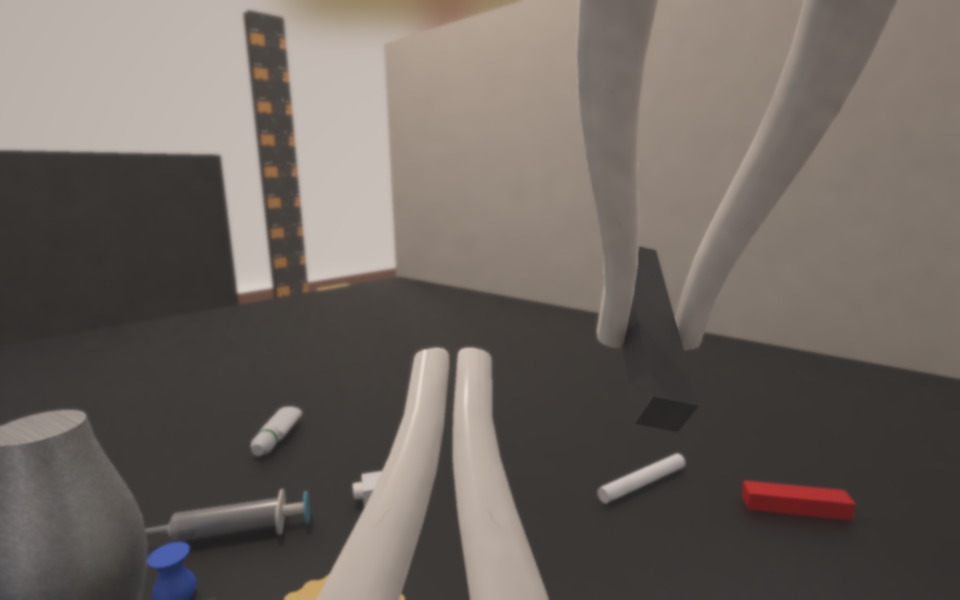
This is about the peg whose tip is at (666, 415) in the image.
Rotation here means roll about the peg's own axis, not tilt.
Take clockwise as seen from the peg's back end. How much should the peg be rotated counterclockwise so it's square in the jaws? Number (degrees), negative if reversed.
-13
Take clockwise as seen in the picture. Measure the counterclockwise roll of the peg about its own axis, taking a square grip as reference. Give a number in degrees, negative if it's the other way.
-13
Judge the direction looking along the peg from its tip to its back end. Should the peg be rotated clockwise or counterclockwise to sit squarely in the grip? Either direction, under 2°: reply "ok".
Counterclockwise
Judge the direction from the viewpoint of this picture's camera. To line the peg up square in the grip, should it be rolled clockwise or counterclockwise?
Counterclockwise
